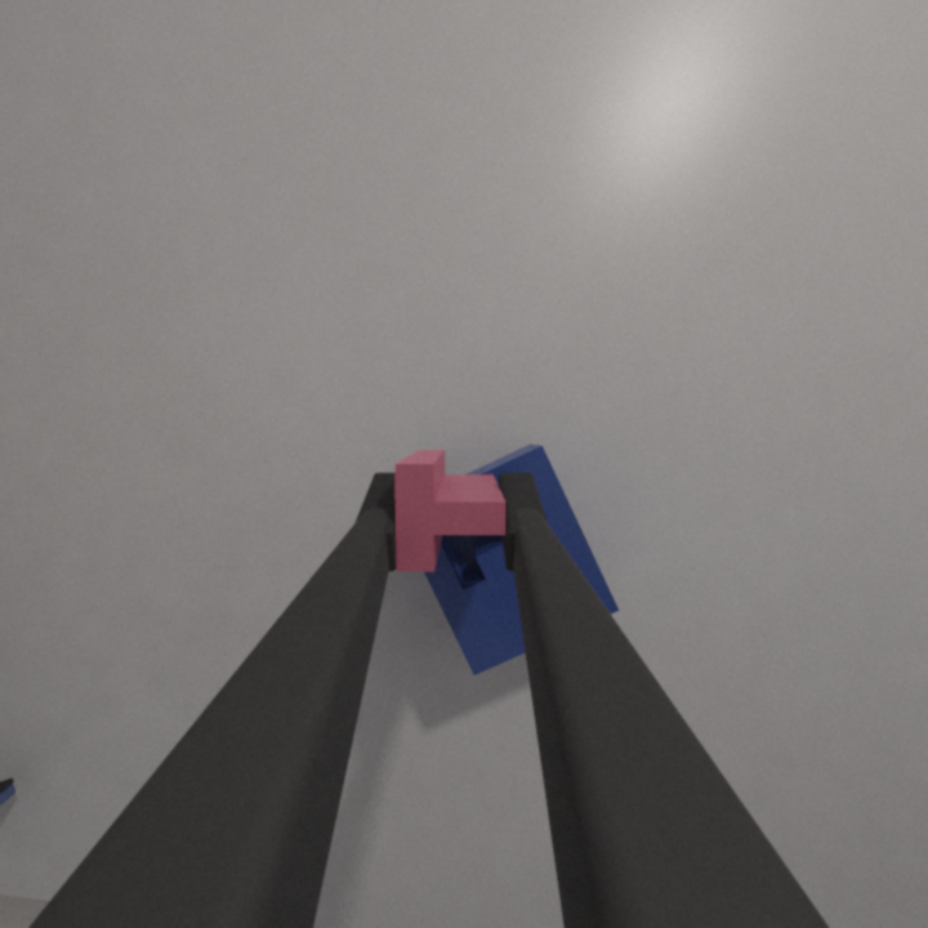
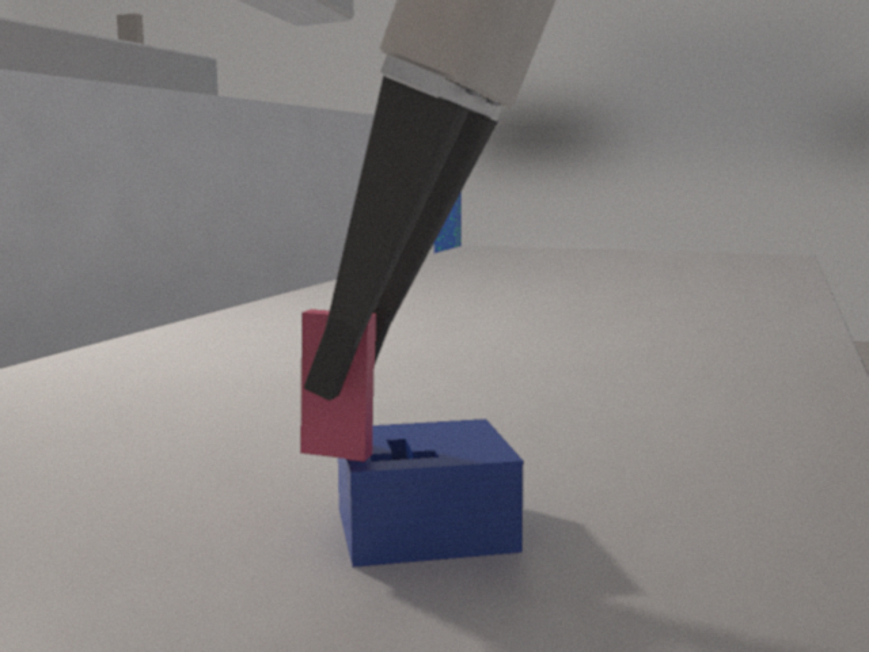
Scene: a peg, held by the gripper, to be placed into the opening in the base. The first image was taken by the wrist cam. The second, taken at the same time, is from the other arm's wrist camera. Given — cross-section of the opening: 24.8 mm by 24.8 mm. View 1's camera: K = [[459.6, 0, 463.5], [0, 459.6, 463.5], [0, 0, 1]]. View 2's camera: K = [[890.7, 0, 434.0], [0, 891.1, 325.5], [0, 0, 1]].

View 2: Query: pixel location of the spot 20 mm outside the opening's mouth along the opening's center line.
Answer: (400, 396)
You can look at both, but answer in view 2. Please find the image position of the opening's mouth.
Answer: (400, 449)
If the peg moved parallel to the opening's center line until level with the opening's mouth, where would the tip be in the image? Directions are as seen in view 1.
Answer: (456, 485)
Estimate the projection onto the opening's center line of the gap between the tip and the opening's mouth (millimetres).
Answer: 1.6 mm
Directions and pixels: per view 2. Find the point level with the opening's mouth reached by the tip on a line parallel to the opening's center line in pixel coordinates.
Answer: (344, 451)
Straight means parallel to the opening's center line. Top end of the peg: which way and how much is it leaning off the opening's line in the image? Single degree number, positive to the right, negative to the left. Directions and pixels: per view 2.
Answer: 2°
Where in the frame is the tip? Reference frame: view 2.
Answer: (344, 447)
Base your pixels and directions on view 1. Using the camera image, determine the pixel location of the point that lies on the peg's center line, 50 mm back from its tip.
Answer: (450, 517)
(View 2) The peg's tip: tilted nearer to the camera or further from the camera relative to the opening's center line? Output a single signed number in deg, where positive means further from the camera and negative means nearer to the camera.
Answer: 0
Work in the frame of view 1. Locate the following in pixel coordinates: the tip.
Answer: (456, 486)
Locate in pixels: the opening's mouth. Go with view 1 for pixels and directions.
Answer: (480, 542)
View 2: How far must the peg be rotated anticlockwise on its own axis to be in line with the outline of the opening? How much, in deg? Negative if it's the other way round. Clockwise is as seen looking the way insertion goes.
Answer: 25
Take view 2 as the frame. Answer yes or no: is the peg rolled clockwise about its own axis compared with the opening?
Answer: yes
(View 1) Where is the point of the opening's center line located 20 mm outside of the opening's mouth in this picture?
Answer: (480, 558)
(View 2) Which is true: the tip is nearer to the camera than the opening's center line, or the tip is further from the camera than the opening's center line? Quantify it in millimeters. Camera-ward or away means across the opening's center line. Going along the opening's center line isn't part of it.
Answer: nearer, 1.3 mm
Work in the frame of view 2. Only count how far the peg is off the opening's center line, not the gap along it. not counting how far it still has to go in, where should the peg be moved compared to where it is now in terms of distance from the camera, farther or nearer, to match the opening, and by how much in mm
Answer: farther, 1.3 mm
